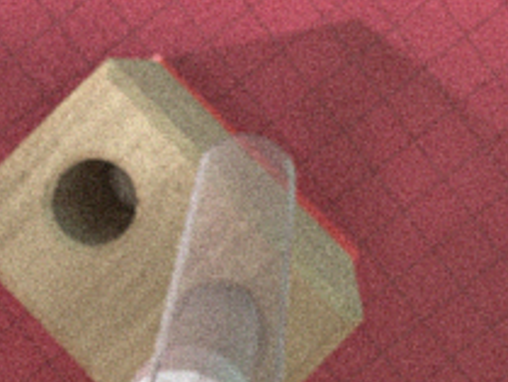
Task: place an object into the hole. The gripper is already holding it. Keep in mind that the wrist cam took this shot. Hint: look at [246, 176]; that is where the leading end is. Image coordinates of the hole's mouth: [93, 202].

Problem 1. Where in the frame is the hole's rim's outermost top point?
[94, 158]
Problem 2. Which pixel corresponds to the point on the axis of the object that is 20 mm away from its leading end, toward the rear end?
[234, 259]
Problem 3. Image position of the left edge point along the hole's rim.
[49, 202]
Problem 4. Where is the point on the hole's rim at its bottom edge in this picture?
[92, 247]
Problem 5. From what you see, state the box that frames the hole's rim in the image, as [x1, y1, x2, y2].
[50, 158, 136, 247]
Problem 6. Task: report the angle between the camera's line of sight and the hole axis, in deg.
11
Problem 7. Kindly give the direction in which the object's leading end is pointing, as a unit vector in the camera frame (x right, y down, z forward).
[0.04, -0.26, 0.97]
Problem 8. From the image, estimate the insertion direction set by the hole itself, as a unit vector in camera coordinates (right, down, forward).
[0.03, 0.11, 0.99]
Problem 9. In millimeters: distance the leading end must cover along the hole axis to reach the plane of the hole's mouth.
Unclear when looking along the axis: roughly 20 to 40 mm. A look from the side would help.
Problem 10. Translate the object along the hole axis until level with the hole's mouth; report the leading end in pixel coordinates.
[258, 157]
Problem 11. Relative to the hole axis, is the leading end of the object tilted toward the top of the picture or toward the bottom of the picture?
Up
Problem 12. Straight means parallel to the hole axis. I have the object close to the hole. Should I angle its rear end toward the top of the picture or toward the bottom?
Top
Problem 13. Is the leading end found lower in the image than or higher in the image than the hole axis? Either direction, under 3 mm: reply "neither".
Higher
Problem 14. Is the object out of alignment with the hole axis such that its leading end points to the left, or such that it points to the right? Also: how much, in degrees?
1 degree right
